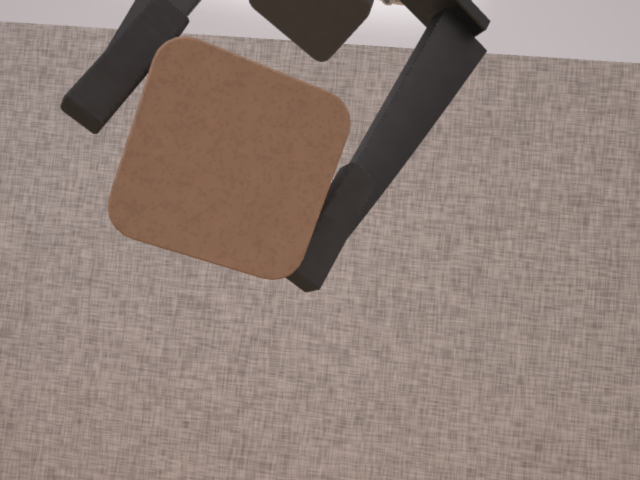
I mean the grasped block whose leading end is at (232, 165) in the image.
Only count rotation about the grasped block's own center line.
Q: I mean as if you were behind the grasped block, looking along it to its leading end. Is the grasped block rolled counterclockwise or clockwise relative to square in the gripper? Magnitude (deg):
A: 19.4° clockwise
